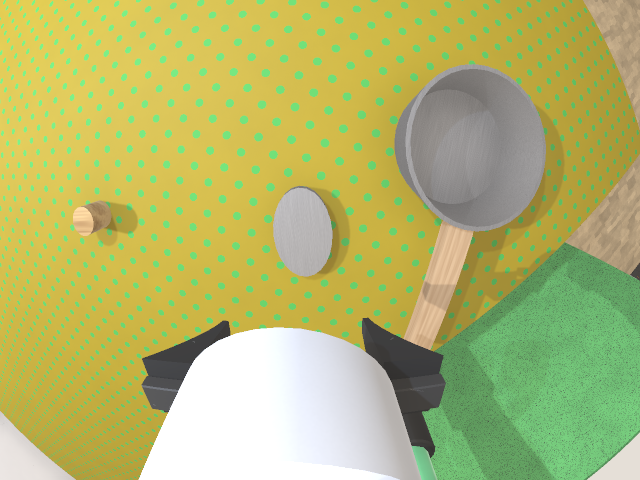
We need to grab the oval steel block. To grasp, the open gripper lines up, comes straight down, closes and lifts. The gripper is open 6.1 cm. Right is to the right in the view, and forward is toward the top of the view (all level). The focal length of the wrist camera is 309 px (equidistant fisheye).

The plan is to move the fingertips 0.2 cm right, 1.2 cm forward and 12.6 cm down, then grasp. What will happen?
It's held firmly, and lifts cleanly.
